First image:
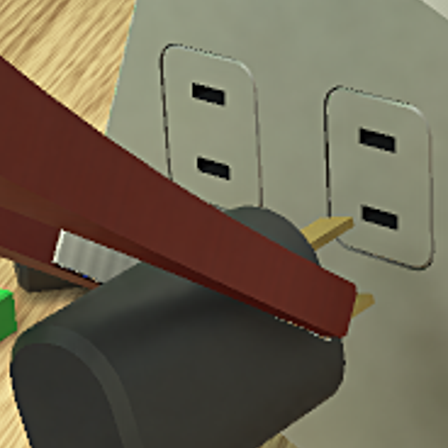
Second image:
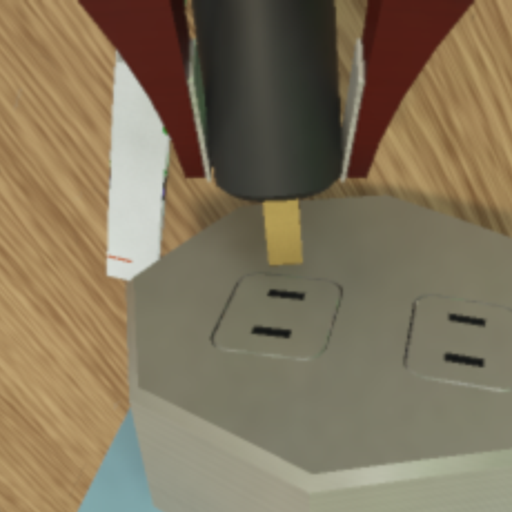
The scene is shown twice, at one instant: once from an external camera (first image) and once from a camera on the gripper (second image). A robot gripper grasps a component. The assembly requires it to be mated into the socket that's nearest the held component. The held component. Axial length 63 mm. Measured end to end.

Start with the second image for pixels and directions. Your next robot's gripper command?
Swing the component's back end 3 degrees right and 4 degrees to the near side, pivoting on its tip. Twist it 13 degrees clockwise, as seen from its back end. Shift the component 2 mm left and 10 mm to the near side. Then guide it straight in.
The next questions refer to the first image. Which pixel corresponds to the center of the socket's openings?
x=378, y=179
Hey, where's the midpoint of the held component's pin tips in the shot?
x=349, y=259
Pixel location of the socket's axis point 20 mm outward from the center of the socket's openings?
x=291, y=220
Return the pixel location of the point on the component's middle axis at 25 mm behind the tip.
x=247, y=324
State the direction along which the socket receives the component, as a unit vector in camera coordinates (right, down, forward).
[0.67, -0.40, 0.62]
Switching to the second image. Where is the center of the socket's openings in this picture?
x=279, y=312
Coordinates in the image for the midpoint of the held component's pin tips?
x=285, y=249
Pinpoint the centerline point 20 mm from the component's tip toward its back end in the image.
x=277, y=155
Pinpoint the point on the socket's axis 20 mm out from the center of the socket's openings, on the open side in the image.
x=276, y=222
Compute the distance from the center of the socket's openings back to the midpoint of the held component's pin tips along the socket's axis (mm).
8
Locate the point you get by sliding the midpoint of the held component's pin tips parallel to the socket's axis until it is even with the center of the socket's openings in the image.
x=286, y=283
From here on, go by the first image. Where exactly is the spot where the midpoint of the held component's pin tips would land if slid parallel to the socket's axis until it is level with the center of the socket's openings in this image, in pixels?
x=384, y=241
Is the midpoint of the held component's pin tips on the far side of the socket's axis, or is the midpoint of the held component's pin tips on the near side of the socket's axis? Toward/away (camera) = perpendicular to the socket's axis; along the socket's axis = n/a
far side
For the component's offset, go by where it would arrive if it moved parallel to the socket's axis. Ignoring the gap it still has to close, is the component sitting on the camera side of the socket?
No
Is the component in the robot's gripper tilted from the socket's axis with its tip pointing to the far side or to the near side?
far side
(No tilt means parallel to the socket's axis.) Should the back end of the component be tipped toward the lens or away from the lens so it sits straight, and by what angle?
Away from the lens, 2°
